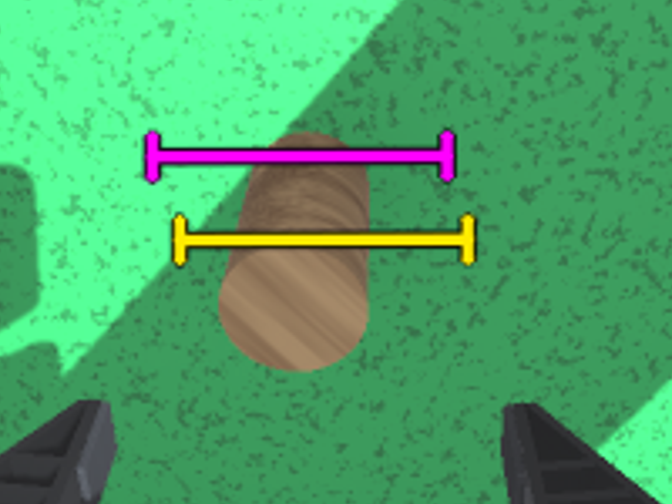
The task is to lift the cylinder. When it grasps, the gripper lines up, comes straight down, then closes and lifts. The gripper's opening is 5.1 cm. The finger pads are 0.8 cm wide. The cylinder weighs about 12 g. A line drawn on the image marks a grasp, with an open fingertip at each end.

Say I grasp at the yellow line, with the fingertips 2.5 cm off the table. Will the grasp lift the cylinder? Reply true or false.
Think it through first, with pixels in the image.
Open fingertips: [179, 240] and [467, 239]
Way in: clear.
The fingers overlap it by 2.2 cm from their tips.
Width at the pads: 2.3 cm
Once gripped, the pads press on it head-on.
Weight: about 12 g
Center of mass: [302, 242], 0.1 cm horizontally from the middle of where it's gripped
The pads can hold that.
Answer: true
